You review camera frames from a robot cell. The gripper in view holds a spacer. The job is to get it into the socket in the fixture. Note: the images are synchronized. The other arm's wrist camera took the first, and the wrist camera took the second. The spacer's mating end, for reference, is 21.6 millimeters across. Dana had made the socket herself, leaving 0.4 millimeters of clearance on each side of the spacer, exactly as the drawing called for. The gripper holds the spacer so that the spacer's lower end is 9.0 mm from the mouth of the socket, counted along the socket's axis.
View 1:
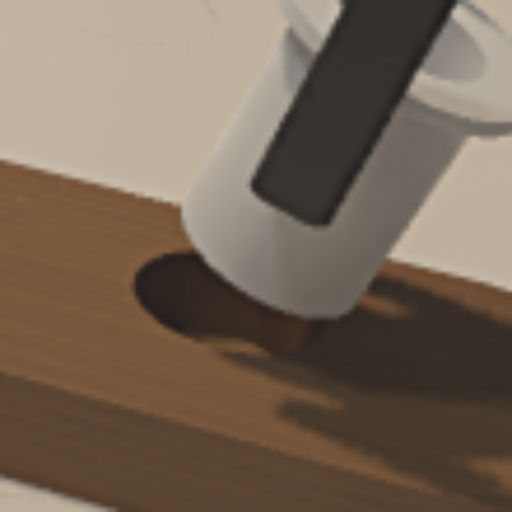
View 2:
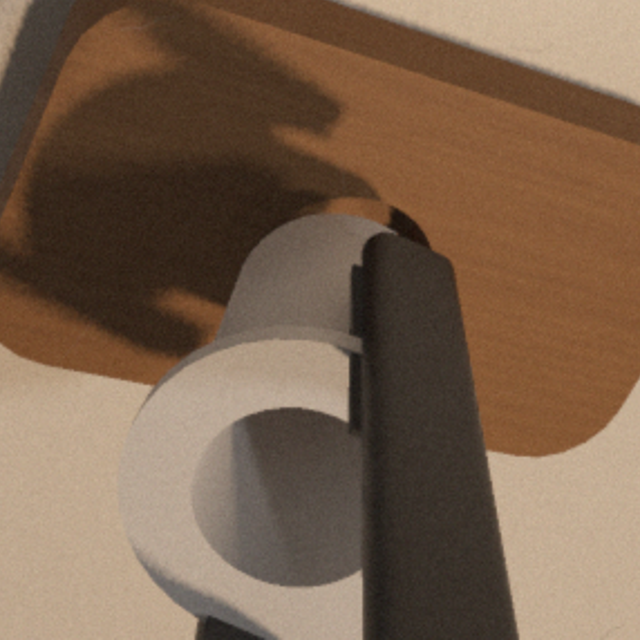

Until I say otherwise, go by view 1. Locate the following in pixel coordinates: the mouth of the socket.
[231, 299]
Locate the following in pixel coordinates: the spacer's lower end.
[270, 247]
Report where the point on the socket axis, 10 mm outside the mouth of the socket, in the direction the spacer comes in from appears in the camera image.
[248, 221]
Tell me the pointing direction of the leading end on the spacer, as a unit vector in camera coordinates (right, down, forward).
[-0.37, 0.76, 0.54]
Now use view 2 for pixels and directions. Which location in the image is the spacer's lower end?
[335, 306]
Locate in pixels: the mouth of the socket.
[339, 279]
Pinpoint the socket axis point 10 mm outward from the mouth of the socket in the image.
[353, 338]
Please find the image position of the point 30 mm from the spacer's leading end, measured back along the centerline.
[295, 496]
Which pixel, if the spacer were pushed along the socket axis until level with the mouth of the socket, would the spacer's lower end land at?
[323, 254]
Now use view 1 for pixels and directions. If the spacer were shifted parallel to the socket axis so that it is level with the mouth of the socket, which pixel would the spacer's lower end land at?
[255, 318]
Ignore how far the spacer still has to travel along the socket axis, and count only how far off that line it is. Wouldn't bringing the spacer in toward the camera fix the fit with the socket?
No
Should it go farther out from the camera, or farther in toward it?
Farther out from the camera, 3.0 mm.
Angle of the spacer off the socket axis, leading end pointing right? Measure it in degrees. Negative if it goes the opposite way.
-18
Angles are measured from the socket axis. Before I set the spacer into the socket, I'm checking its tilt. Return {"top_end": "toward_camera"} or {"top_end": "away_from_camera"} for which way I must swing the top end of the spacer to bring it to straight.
{"top_end": "away_from_camera"}
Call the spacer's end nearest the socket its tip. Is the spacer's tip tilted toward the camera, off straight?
No.
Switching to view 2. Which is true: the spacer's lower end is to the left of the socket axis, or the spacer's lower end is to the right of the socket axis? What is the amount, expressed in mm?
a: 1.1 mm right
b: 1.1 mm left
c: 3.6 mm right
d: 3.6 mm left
b
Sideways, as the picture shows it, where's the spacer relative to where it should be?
Too far left
